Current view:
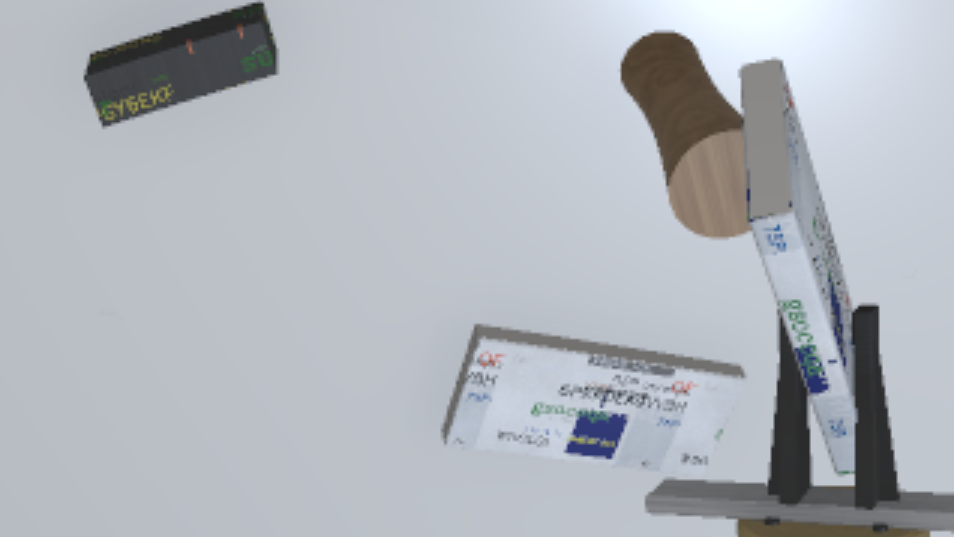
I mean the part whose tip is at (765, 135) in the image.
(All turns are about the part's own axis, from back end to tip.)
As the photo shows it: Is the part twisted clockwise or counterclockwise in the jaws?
Counterclockwise

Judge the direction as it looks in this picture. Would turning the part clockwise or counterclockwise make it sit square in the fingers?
Clockwise

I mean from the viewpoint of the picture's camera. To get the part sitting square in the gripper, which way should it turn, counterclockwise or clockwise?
Clockwise

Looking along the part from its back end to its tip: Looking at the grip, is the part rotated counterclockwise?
No
